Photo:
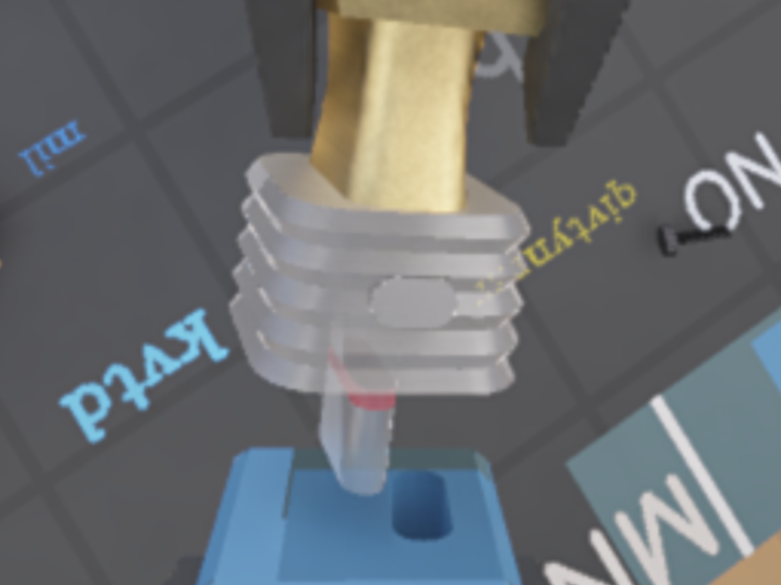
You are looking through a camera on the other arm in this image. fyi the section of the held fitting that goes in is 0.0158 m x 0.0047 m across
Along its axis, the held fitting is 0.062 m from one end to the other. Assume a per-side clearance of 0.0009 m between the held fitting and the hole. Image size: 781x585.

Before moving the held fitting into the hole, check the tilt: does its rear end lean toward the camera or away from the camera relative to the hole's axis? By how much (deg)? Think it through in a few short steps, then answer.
If it were straight, the held fitting would be seen about 68° from end-on
It's seen about 66° from end-on
Its rear end leans 68 - 66 = 2° toward the camera, so its tip points away from the camera
Final answer: toward, 2 degrees
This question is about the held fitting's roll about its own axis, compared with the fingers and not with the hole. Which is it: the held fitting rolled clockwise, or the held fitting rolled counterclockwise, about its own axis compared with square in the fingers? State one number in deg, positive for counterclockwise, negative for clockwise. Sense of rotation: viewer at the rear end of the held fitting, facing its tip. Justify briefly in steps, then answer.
Across its tip, its midline runs from (330, 461) to (369, 461)
Square in the fingers, that would run from (330, 459) to (370, 463)
So it's rolled about 14° counterclockwise
Final answer: +14
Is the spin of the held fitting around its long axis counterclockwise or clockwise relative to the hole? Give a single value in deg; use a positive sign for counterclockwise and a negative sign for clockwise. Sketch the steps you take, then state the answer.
Across its tip, its midline runs from (330, 461) to (369, 461)
Matched to the hole, that would run from (330, 459) to (370, 463)
So it's rolled about 14° counterclockwise
Final answer: +14
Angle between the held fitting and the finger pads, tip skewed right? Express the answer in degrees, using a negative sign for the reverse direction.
-5
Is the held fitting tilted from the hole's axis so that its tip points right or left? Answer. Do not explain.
left
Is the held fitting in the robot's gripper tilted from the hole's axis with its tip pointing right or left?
left
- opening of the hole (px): (419, 503)
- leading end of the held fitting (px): (350, 461)
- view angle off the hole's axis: 67 degrees
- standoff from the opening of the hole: 4.4 mm
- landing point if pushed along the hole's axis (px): (349, 502)
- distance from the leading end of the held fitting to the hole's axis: 7.9 mm
